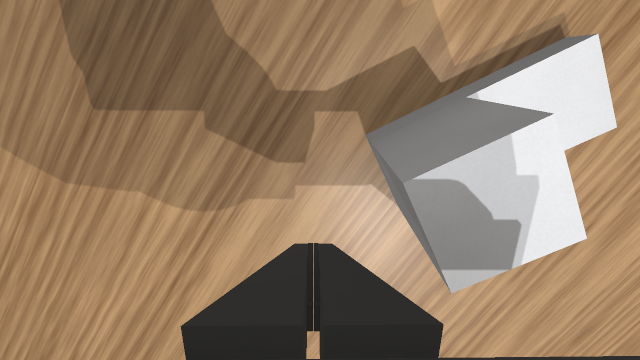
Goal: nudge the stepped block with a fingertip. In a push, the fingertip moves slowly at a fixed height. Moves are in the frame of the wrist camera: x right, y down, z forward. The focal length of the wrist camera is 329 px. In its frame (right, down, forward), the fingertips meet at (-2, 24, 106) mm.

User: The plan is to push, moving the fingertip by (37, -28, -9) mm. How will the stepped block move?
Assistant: It slides, and turns clockwise by about 20° (seen from above).

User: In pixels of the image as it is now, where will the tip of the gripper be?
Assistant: (438, 165)

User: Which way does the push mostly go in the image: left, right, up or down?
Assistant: right

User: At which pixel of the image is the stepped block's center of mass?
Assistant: (471, 157)

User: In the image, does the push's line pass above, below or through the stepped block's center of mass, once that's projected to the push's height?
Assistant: Above it

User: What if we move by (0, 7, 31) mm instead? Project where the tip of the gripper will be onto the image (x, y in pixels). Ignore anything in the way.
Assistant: (314, 253)
